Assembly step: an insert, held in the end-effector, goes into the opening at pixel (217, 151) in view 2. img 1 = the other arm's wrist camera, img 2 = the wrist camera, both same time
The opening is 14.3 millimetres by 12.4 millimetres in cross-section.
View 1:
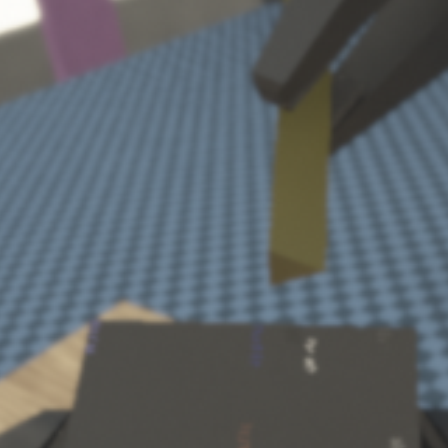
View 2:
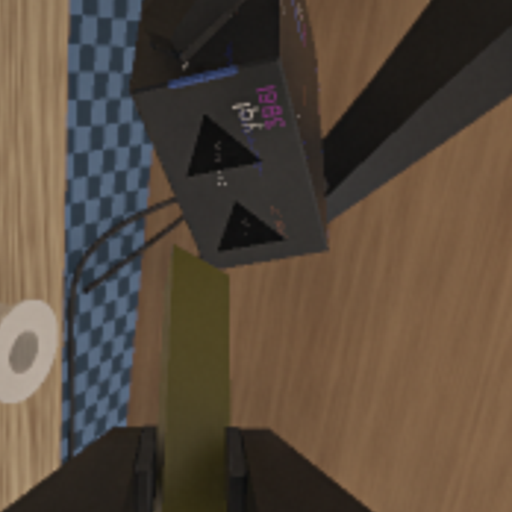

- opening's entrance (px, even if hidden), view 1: [306, 371]
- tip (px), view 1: [287, 270]
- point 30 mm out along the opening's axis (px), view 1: [314, 215]
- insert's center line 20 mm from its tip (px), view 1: [292, 178]
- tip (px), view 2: [188, 270]
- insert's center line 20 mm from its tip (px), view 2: [186, 371]
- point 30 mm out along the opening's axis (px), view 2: [211, 283]
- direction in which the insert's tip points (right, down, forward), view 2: [0.00, -0.82, 0.57]
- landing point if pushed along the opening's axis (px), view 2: [195, 176]
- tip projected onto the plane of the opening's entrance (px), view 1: [279, 386]
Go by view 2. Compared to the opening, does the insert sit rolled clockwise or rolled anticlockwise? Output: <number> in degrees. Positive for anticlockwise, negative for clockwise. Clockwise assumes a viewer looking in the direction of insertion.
4
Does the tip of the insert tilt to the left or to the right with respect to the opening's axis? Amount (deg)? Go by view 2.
2° left
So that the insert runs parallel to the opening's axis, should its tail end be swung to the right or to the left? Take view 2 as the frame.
left
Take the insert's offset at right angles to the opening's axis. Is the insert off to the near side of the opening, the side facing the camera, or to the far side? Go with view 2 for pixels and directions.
far
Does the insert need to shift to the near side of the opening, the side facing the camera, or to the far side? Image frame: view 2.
near
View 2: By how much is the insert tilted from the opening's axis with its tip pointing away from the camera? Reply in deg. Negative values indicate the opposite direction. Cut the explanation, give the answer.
0
